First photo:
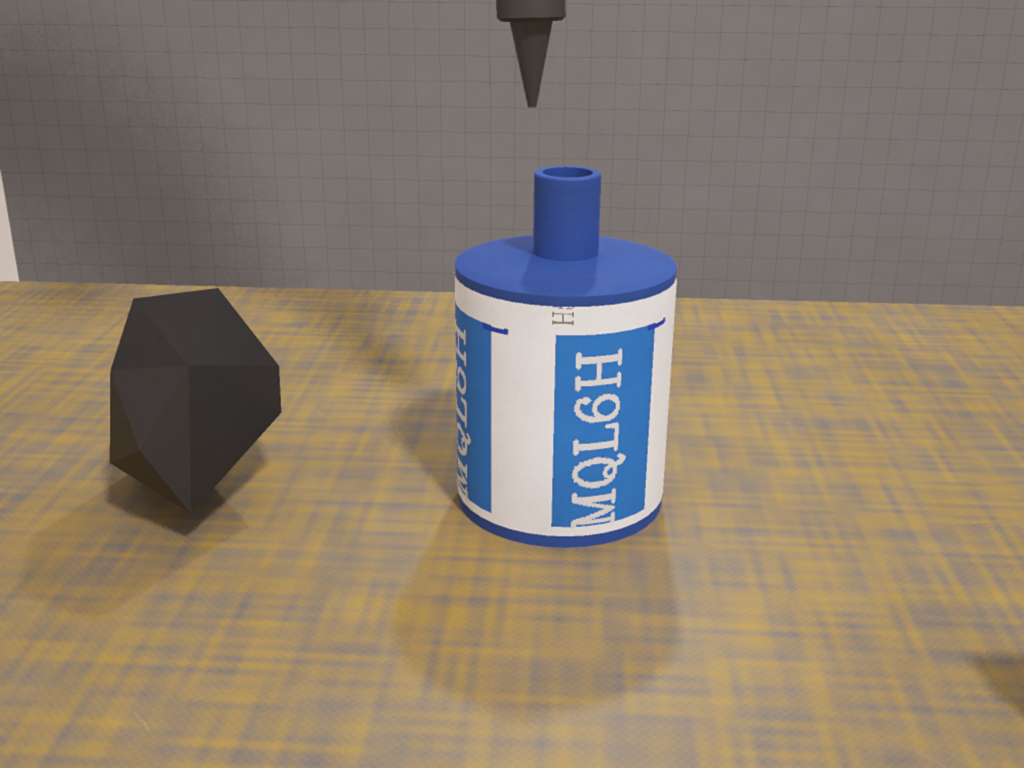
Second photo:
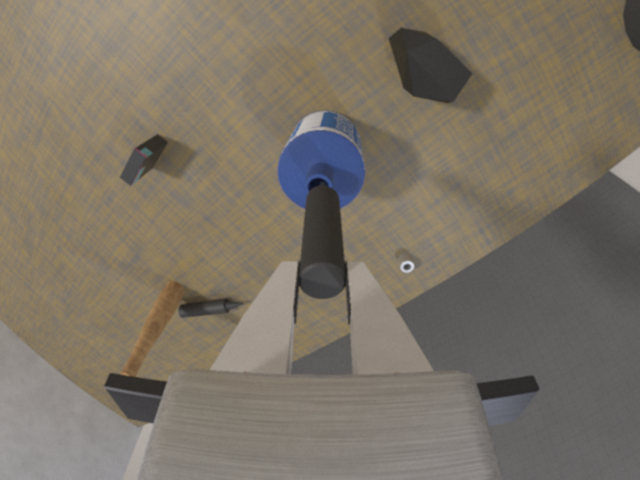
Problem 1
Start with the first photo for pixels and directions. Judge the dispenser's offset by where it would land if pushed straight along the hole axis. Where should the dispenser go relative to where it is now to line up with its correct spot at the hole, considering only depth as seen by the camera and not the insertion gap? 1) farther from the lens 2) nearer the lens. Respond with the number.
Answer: 1
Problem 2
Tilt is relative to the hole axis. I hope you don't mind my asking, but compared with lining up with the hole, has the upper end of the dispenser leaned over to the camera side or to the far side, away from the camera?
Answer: Far side
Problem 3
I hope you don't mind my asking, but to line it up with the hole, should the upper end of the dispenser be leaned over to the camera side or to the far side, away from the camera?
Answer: Camera side
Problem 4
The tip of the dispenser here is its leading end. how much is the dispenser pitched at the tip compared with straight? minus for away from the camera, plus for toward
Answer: +3°
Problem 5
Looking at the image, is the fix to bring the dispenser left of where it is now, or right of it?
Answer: The fix is to bring it right.
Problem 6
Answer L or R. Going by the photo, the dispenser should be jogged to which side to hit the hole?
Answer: R
